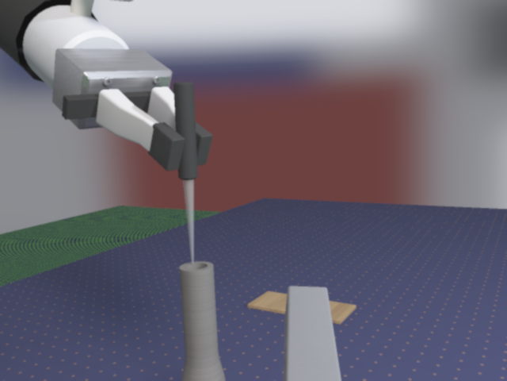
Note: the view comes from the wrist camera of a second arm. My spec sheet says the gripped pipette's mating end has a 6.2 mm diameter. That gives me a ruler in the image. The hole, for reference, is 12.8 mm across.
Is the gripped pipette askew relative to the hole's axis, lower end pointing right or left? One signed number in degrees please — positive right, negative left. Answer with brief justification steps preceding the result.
Lower end at (192, 263)
50 mm back along its center line: (188, 180)
If it were straight, that would be at (187, 178)
The difference has a component of 1.0 px right
At about 1.78 px/mm, that's 1.0 / 1.78 = 0.6 mm
Its tail end leans asin(0.6 / 50) = 1° that way, so its lower end points left
So: -1
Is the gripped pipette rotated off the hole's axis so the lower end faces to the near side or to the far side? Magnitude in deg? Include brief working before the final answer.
If it were straight, the gripped pipette would be seen about 74° from end-on
It's seen about 69° from end-on
Its tail end leans 74 - 69 = 5° to the near side, so its lower end points to the far side
So: Far side, 5°
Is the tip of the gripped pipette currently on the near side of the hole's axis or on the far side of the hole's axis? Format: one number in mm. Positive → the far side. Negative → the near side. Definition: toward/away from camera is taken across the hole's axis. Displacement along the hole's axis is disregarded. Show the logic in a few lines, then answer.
Lower end at (192, 263), hole at (196, 266)
Gap along the axis ≈ 0.2 mm
Pushed straight in, it lands at (192, 263)
Its miss has a component of 2.7 px to the far side
Scale that way ≈ 0.48 px/mm
Offset = 2.7 / 0.48 = 5.6 mm
So: +5.6
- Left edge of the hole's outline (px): (185, 267)
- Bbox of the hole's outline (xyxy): [185, 263, 207, 269]
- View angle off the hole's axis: 74°
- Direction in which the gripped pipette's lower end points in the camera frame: [0.02, 0.97, 0.23]
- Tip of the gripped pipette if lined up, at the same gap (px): (196, 265)
